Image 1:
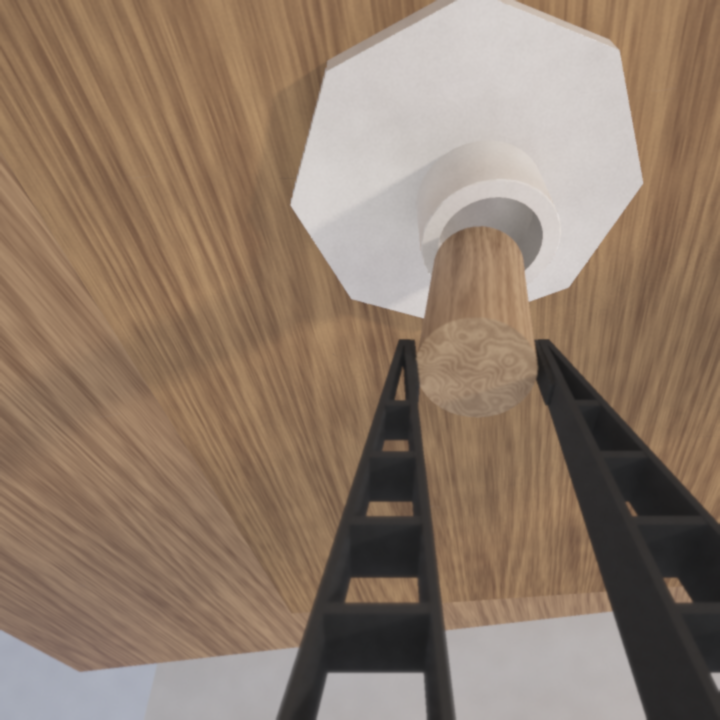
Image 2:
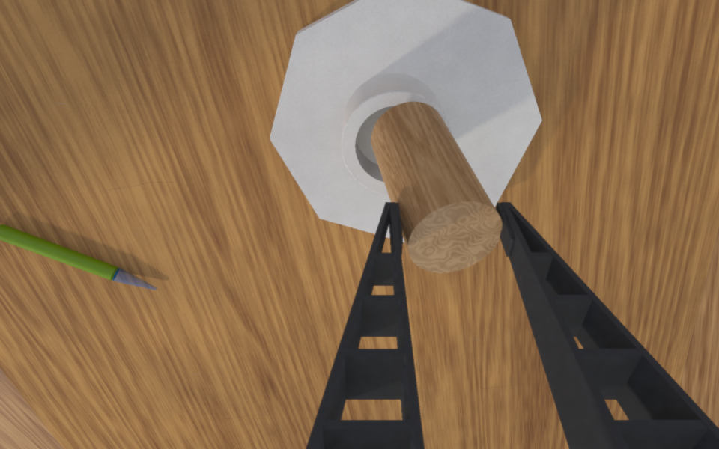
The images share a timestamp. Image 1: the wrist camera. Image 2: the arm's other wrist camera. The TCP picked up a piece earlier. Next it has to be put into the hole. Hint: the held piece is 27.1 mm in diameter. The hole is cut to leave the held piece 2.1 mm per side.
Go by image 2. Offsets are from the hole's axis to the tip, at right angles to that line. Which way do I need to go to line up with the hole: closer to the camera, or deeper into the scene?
Deeper into the scene.
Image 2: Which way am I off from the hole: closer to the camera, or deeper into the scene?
Closer to the camera.
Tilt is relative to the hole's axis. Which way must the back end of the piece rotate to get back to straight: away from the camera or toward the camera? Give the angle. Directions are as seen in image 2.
Toward the camera, 13°
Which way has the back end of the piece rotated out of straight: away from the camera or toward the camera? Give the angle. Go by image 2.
Away from the camera, 13°
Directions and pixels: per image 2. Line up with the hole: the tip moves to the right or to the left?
left
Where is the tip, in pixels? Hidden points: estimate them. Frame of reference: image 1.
(477, 269)
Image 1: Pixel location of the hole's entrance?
(490, 244)
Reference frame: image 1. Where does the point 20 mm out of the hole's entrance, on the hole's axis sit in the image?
(500, 284)
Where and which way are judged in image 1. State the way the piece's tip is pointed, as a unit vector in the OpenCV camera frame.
[0.17, -0.55, 0.82]
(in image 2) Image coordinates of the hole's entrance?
(396, 146)
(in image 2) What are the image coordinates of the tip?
(407, 135)
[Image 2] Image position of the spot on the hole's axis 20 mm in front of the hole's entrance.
(400, 168)
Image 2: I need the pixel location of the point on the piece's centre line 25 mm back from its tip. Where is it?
(426, 176)
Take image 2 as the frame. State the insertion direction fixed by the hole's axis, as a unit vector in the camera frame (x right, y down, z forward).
[0.00, -0.51, 0.86]
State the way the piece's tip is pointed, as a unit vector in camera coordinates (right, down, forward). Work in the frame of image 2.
[-0.17, -0.66, 0.74]
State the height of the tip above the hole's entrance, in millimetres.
4.5
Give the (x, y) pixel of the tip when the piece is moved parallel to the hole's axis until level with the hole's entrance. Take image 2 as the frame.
(406, 131)
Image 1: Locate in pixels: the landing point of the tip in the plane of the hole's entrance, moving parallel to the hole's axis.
(475, 260)
